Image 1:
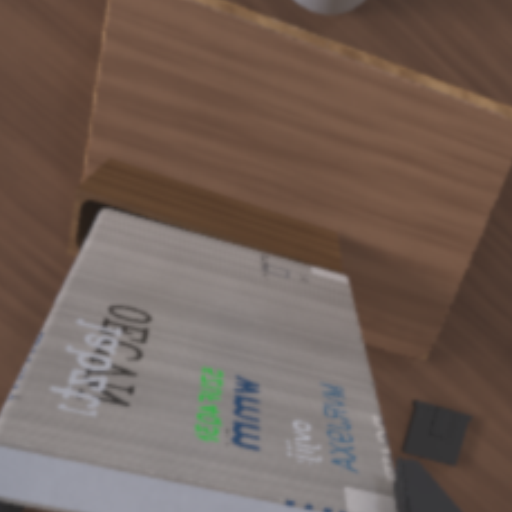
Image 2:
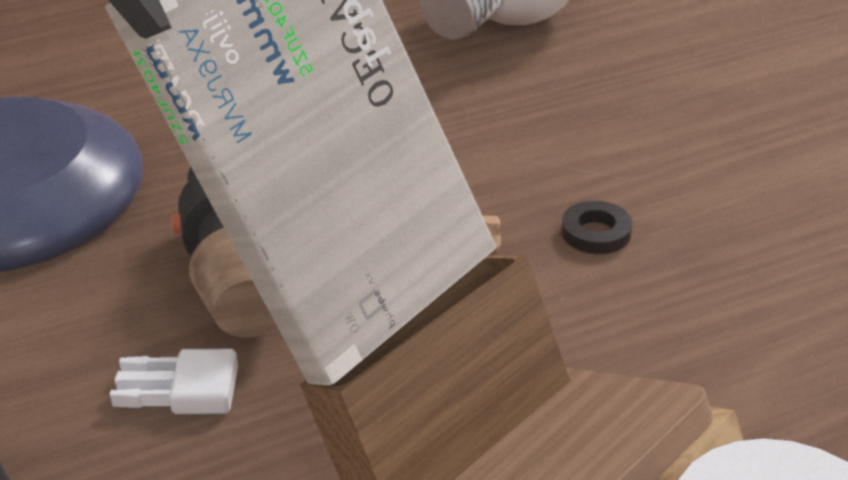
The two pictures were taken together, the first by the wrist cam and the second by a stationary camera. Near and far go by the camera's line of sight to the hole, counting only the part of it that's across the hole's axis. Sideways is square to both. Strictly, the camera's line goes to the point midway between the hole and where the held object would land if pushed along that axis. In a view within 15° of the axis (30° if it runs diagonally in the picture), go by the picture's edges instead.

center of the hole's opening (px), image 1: (206,263)
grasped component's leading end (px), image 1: (225,263)
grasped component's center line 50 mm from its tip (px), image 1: (217,360)
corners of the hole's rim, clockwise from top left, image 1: (81,196), (335,276), (319,324), (74,249)
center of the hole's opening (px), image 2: (418,317)
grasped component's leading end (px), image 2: (406,311)
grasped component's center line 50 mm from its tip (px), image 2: (316,132)
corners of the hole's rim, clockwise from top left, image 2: (307,381), (483,257), (519,258), (341,387)
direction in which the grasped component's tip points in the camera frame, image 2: [0.42, 0.86, 0.30]
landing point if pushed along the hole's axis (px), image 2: (412,327)
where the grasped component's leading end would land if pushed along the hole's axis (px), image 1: (226,258)

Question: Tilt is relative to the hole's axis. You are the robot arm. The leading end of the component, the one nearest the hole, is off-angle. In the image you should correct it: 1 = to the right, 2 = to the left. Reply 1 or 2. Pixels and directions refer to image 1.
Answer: 1

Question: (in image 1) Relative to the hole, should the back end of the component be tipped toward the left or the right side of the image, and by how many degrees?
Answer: Toward the left side, 4 degrees

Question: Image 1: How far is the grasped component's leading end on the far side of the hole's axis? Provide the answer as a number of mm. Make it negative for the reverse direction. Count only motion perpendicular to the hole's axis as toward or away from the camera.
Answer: -3.0

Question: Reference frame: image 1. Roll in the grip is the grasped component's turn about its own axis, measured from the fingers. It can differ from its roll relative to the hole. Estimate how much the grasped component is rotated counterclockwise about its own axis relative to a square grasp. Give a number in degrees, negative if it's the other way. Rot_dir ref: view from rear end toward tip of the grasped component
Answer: -16

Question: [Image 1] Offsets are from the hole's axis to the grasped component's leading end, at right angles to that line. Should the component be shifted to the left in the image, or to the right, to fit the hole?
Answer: It should be shifted to the left.

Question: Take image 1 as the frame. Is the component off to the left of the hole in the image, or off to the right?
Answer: It's off to the right.

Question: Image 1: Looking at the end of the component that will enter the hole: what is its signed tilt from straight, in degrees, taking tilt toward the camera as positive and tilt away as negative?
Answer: 3°

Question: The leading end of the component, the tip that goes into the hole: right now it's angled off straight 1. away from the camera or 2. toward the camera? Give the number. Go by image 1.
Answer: 2

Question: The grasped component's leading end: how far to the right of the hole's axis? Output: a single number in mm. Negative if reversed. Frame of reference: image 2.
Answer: -2.2
